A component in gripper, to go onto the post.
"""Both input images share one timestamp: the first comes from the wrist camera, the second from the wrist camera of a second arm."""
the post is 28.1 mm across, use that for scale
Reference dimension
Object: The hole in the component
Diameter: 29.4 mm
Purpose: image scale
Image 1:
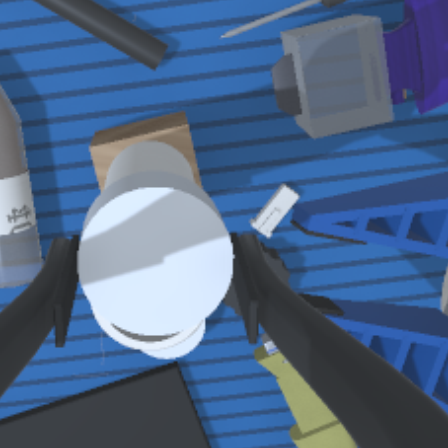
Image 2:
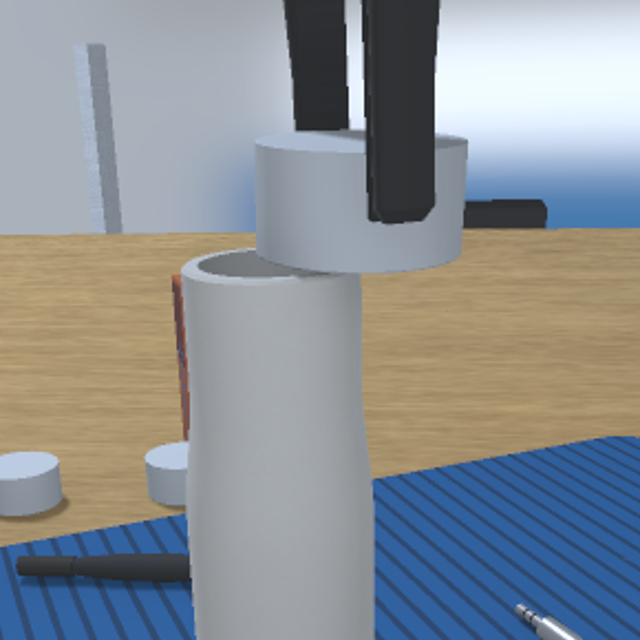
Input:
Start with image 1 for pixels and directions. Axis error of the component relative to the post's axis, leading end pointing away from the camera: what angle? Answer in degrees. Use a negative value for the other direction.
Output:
+1

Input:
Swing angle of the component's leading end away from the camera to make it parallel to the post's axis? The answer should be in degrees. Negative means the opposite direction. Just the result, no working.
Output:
-1

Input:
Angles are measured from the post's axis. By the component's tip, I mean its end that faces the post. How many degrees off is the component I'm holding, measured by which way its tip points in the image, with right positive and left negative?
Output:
-2°

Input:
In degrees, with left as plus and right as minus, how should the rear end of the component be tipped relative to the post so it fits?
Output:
+2°

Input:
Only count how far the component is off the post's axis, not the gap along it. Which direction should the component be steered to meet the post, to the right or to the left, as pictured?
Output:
It should be steered to the left.

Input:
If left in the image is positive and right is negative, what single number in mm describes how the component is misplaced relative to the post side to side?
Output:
-0.8 mm

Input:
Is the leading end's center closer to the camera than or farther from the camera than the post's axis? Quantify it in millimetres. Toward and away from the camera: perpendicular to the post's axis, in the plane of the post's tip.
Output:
13.9 mm closer

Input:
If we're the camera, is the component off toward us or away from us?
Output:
toward us
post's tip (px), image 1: (150, 297)
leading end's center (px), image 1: (153, 240)
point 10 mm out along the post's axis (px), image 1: (150, 313)
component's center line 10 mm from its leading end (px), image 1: (154, 254)
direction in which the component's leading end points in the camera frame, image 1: [-0.03, -0.31, 0.95]
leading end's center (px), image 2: (357, 251)
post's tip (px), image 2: (270, 262)
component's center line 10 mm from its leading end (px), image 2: (359, 185)
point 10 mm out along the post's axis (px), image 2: (268, 195)
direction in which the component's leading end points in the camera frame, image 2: [0.01, 0.91, 0.42]
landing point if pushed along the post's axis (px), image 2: (357, 256)
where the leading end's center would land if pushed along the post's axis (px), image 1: (153, 239)

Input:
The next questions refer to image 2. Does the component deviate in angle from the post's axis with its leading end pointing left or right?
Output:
left

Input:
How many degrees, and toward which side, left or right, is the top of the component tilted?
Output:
2 degrees, right
